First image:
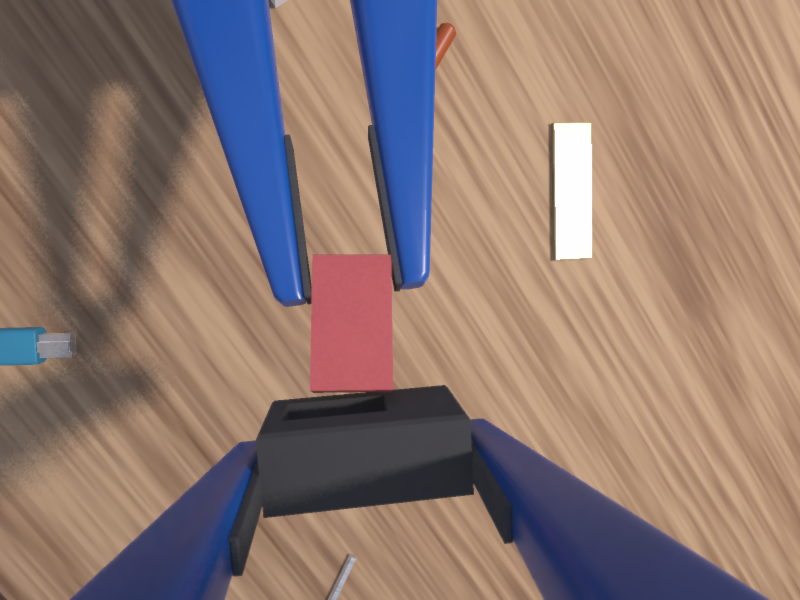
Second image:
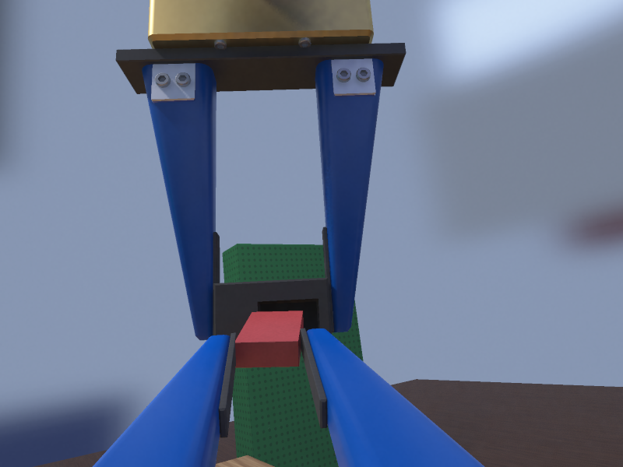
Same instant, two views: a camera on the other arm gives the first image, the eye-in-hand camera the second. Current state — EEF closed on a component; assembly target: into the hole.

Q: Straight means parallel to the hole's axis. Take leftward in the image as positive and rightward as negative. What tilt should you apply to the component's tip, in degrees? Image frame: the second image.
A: 3°
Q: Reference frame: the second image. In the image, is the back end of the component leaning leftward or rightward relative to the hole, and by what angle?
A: Leftward, 3°
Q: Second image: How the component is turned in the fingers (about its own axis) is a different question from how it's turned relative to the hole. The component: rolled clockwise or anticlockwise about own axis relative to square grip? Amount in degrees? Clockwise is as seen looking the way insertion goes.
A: 0 degrees
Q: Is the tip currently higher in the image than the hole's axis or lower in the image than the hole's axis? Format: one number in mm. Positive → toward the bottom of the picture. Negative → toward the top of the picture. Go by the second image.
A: 1.9
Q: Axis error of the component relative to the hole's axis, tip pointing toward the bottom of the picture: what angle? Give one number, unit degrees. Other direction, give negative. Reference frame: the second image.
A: -19
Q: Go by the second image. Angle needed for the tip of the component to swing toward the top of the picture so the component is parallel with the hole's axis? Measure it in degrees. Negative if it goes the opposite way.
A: -19
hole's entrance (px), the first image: (335, 407)
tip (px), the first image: (352, 391)
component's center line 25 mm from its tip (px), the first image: (352, 277)
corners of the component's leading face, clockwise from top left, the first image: (309, 391), (393, 389), (391, 391), (312, 392)
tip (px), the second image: (277, 321)
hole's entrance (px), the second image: (288, 316)
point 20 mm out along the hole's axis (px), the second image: (287, 313)
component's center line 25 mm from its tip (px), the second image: (268, 348)
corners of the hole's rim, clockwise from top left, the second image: (257, 301), (318, 298), (320, 330), (258, 334)
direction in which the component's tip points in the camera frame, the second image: [0.02, -0.09, 1.00]
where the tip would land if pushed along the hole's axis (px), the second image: (278, 321)
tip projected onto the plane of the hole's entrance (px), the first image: (352, 403)
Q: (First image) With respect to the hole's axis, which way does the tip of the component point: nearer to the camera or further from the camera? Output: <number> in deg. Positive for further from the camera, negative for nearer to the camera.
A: -19
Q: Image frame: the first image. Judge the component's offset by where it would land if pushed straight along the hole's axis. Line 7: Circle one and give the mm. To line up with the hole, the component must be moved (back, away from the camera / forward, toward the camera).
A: Forward, toward the camera, 1.6 mm
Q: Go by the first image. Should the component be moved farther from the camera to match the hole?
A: No
